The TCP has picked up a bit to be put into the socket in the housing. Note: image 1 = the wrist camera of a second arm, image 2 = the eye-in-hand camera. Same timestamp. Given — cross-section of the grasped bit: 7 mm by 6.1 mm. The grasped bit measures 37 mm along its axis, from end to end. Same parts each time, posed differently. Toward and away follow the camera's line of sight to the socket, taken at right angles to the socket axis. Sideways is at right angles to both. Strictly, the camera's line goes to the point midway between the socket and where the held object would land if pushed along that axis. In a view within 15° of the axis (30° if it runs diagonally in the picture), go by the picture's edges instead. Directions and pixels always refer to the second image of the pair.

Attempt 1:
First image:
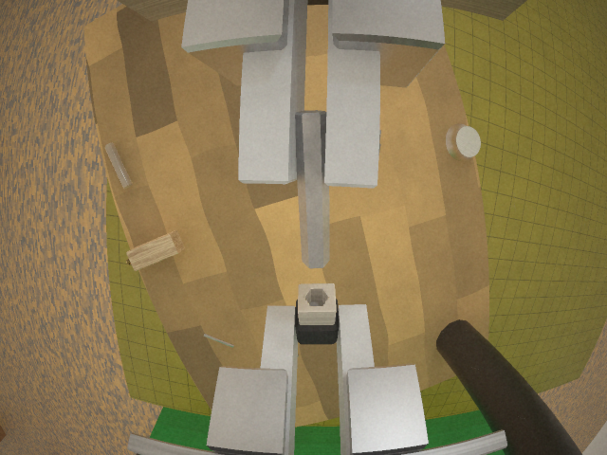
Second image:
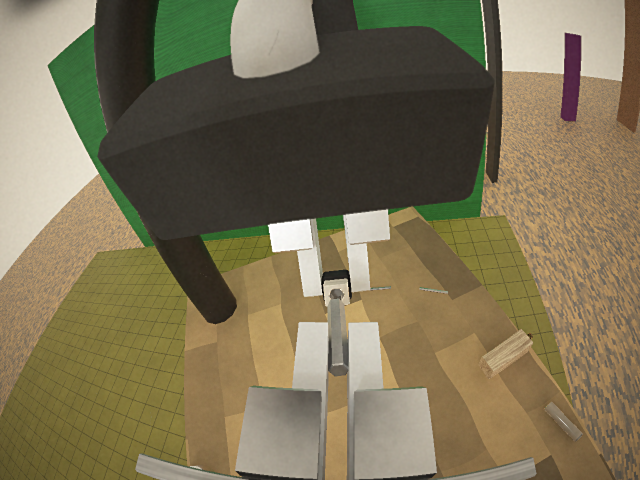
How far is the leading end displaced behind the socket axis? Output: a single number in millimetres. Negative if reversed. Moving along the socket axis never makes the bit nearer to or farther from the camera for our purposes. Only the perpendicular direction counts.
-3
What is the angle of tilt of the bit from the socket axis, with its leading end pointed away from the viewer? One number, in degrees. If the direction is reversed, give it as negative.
-15
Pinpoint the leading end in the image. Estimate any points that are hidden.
[335, 304]
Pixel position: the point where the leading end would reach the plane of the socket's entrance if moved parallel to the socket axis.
[336, 289]

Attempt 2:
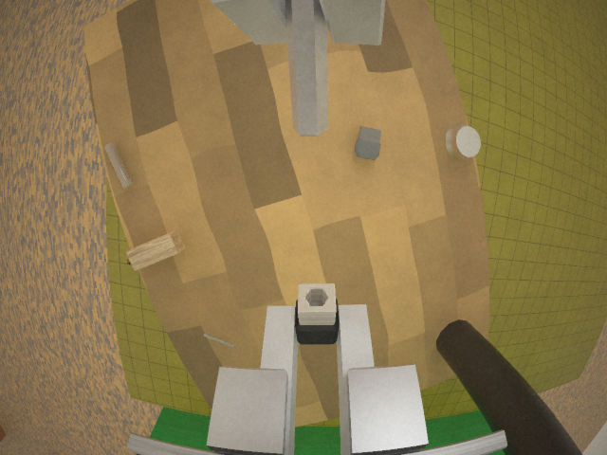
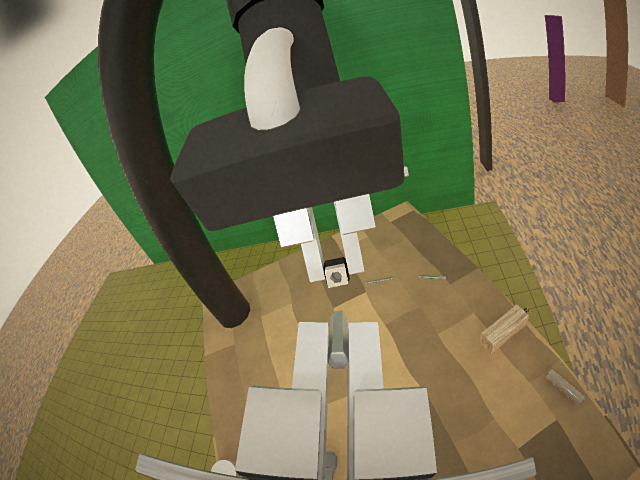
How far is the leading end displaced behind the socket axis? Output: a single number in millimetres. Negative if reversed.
3
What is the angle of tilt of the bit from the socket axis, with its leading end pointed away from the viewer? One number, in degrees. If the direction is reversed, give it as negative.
0
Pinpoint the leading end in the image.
[338, 317]
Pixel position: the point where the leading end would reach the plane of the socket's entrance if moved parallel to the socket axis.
[338, 282]

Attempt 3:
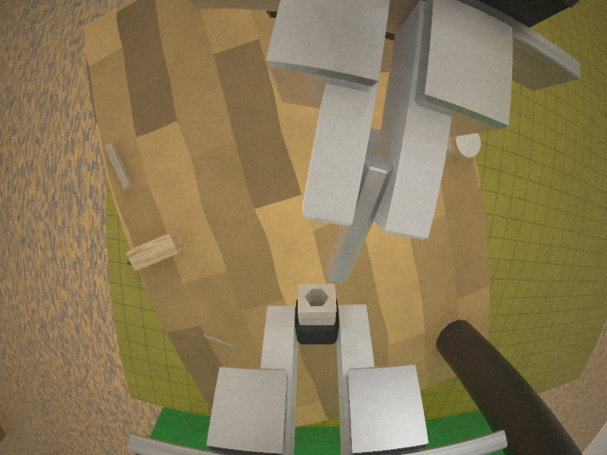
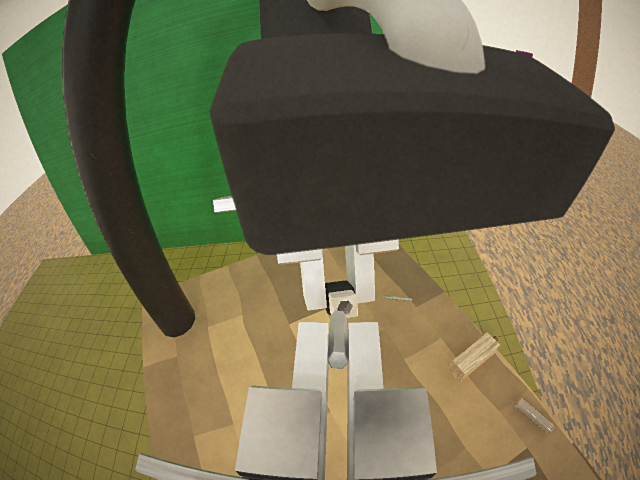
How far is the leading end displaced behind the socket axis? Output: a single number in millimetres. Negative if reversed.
-3
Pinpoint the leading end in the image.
[338, 317]
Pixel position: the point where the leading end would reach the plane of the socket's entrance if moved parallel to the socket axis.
[333, 307]

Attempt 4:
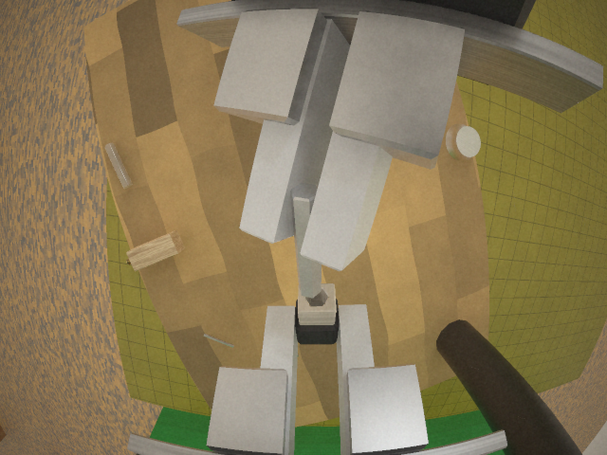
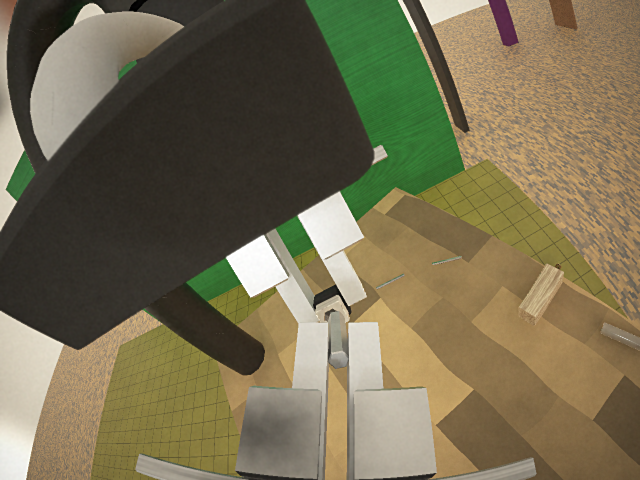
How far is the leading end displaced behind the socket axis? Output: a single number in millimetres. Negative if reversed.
-1
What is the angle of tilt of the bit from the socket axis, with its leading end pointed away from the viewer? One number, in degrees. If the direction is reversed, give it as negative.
0
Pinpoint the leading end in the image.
[336, 317]
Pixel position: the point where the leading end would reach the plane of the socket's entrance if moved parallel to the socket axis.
[336, 313]

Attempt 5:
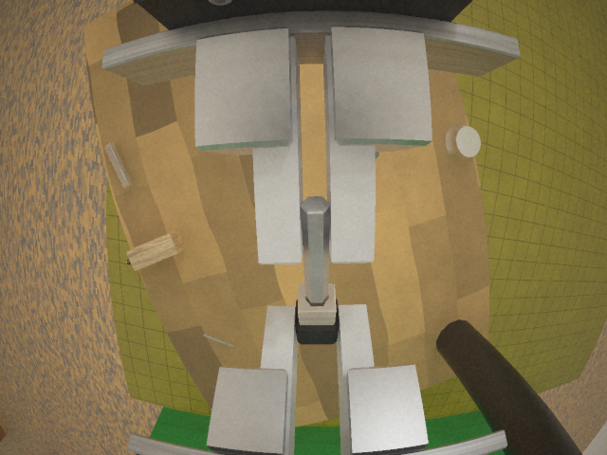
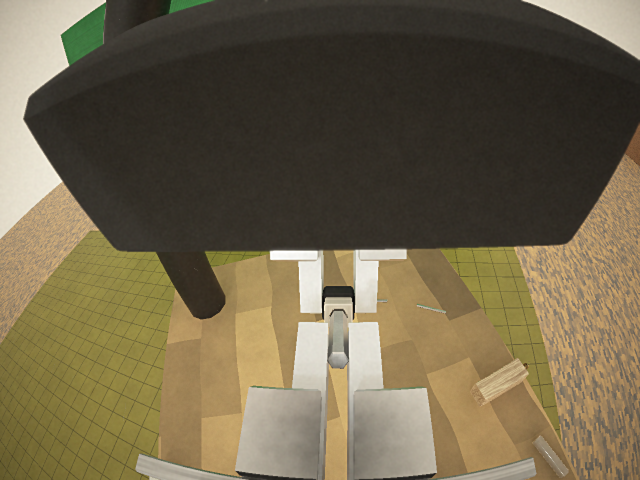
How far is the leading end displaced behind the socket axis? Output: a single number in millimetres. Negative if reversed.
0
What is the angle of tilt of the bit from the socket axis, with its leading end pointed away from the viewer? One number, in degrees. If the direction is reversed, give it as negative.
0
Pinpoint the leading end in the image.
[338, 317]
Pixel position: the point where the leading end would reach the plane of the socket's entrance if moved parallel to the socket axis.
[338, 316]

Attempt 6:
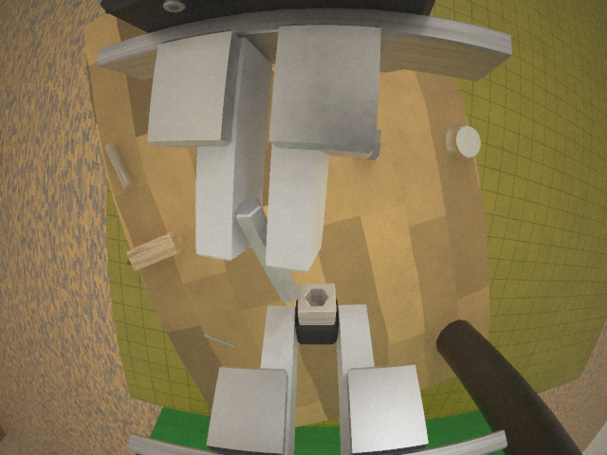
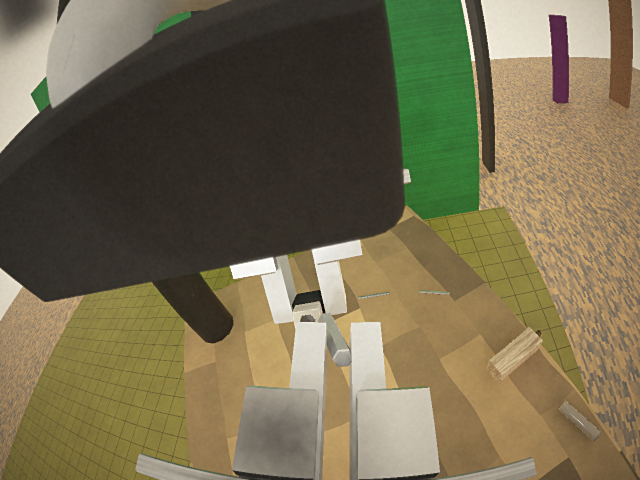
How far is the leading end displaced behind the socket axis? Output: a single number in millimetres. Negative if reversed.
-3
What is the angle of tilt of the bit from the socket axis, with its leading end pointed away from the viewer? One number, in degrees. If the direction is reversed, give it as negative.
5
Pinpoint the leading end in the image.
[325, 319]
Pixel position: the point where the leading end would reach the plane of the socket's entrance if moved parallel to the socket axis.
[326, 318]
